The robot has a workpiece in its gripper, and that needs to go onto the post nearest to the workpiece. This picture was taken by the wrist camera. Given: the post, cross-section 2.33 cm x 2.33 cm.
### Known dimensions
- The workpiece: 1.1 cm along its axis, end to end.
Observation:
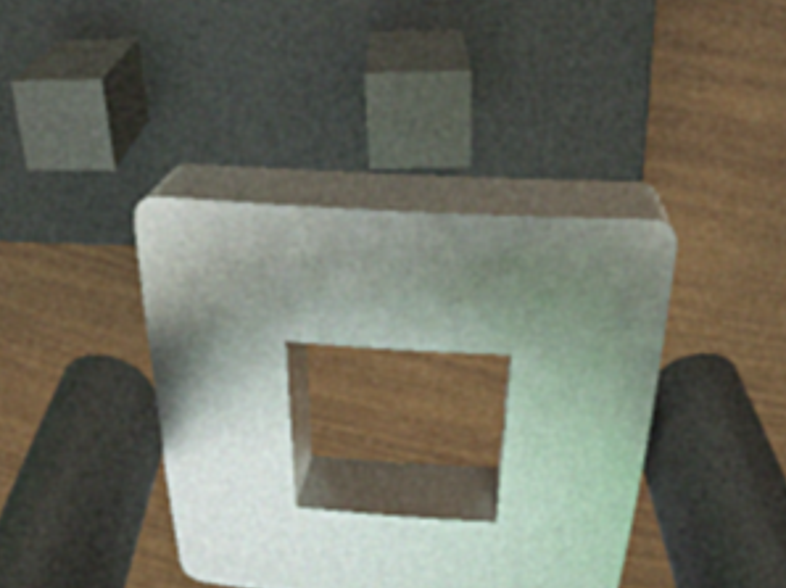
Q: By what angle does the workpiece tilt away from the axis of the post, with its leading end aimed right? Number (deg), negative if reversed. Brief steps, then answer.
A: Leading end at [405, 386]
10 mm back along its center line: [397, 432]
If it were straight, that would be at [405, 438]
The difference has a component of 7.9 px left
At about 8.39 px/mm, that's 7.9 / 8.39 = 0.9 mm
Its tail end leans asin(0.9 / 10) = 5° that way, so its leading end points right
Answer: 5

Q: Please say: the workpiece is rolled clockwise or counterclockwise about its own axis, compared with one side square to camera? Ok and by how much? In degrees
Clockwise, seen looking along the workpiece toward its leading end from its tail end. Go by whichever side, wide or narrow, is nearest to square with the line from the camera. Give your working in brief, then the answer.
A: Across its leading end, its midline runs from [186, 366] to [634, 394]
Square to the camera, that would run from [185, 342] to [628, 419]
So it's rolled about 8° counterclockwise
Answer: counterclockwise, 8°

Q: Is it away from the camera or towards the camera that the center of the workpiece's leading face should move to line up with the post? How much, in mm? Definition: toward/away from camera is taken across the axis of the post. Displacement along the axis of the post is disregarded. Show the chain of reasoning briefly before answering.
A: Leading end at [405, 386], post at [418, 121]
Gap along the axis ≈ 95.2 mm
Pushed straight on, it lands at [407, 108]
Its miss has a component of 12.4 px towards the camera
Scale that way ≈ 4.14 px/mm
Offset = 12.4 / 4.14 = 3.0 mm
Answer: away, 3.0 mm

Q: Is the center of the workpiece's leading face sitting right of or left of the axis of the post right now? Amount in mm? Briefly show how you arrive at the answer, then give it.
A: Leading end at [405, 386], post at [418, 121]
Gap along the axis ≈ 95.2 mm
Pushed straight on, it lands at [407, 108]
Its miss has a component of 11.7 px left
Scale that way ≈ 4.48 px/mm
Offset = 11.7 / 4.48 = 2.6 mm
Answer: left, 2.6 mm

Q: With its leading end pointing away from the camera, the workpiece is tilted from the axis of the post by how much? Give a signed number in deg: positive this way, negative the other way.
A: 6

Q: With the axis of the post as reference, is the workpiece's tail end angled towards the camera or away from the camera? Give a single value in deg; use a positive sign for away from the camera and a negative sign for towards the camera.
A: -6
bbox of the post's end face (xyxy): [364, 71, 470, 168]
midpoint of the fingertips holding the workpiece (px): [400, 413]
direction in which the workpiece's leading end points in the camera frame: [0.13, -0.23, 0.96]
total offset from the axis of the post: 4.0 mm
